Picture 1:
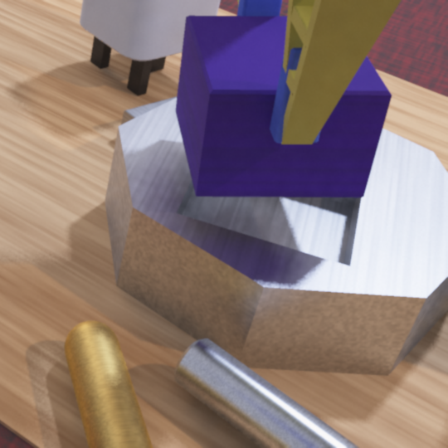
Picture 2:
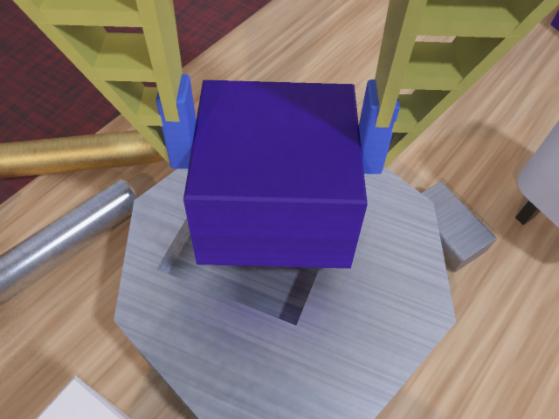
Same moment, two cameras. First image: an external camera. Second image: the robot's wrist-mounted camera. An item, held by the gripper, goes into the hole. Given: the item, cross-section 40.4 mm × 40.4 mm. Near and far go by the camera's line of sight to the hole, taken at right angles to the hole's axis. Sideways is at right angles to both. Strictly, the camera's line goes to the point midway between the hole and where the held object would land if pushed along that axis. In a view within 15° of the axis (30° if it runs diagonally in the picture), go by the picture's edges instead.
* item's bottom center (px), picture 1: [262, 153]
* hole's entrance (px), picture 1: [275, 194]
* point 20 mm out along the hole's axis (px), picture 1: [296, 128]
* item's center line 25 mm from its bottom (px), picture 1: [279, 65]
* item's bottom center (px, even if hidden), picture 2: [275, 206]
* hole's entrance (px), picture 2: [255, 234]
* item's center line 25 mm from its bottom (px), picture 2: [276, 145]
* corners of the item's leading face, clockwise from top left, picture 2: [213, 155], [339, 158], [347, 267], [199, 263]
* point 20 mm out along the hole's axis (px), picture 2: [253, 197]
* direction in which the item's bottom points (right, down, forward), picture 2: [-0.02, 0.60, 0.80]
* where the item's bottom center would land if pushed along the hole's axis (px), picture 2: [274, 221]
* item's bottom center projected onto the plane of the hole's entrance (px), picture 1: [254, 180]
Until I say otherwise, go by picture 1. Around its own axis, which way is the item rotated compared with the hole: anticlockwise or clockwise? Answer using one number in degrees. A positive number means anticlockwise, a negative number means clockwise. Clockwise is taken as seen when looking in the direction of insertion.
+21
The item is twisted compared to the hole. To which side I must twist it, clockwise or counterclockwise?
Clockwise
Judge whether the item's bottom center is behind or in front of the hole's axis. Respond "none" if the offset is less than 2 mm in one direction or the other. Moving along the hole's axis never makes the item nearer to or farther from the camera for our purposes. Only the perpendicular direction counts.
behind
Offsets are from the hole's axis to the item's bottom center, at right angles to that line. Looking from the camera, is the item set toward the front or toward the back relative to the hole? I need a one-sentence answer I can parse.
It is set toward the back.
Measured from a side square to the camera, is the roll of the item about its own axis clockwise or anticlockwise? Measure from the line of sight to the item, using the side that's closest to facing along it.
anticlockwise
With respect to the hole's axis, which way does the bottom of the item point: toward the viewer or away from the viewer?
away
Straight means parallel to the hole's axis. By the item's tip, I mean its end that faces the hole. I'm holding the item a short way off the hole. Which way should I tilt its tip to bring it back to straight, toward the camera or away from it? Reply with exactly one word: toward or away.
toward
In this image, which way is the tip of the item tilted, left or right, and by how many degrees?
Right, 5 degrees
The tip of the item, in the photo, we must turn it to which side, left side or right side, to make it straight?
left
